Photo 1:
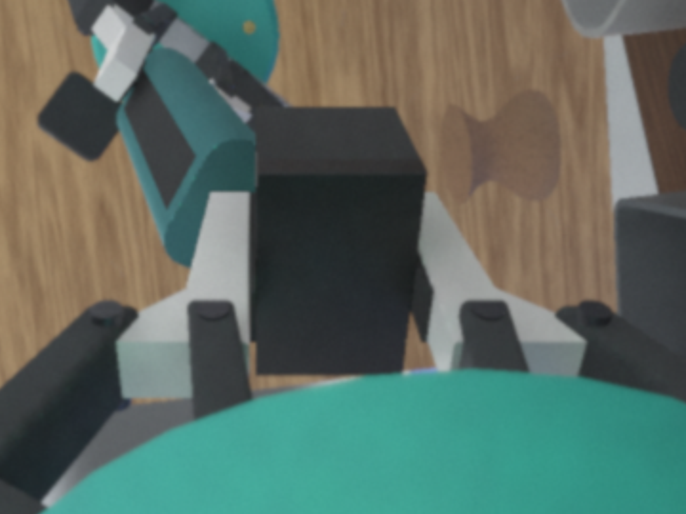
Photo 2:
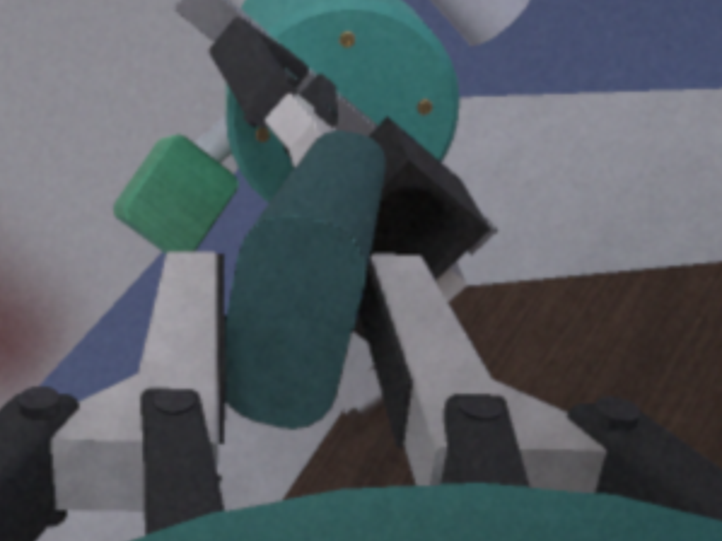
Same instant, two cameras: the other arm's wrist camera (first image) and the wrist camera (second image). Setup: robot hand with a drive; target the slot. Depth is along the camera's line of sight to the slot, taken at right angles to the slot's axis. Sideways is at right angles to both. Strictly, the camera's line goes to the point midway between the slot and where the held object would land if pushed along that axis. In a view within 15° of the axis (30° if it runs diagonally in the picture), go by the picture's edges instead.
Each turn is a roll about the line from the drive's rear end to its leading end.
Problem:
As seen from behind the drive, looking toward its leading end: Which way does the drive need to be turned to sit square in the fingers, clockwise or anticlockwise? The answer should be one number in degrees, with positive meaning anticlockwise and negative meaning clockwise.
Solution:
9
